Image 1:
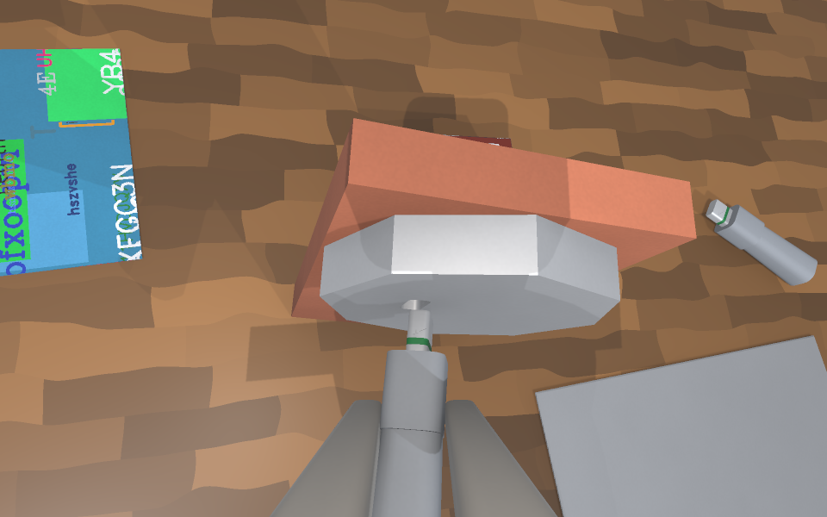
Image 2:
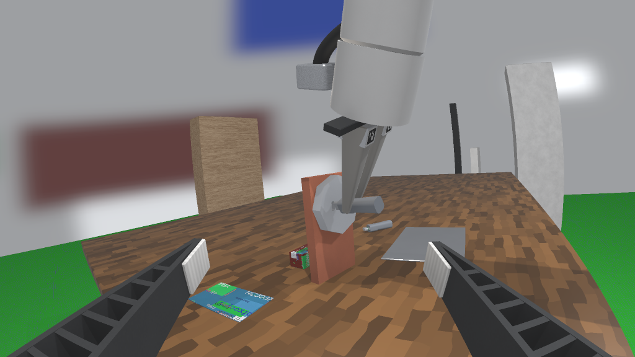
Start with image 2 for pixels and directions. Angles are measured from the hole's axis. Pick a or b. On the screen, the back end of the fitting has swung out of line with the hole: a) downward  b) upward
b
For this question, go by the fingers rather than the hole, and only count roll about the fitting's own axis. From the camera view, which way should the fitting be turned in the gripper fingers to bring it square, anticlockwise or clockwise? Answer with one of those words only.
clockwise
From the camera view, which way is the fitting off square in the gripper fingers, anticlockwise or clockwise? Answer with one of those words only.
anticlockwise
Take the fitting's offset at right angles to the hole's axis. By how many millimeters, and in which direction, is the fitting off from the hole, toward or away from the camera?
1.7 mm away from the camera
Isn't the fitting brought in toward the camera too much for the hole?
No
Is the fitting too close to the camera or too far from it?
Too far
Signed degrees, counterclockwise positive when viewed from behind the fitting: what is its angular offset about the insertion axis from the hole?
+24
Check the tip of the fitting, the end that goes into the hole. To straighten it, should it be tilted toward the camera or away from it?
Toward the camera
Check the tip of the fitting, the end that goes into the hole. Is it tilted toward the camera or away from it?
Away from it
